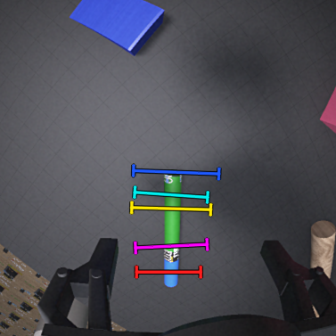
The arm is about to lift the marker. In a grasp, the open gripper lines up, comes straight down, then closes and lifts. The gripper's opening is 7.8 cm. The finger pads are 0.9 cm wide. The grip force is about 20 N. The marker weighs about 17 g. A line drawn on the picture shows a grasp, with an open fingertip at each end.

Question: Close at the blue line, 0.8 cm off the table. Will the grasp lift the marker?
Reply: Yes.
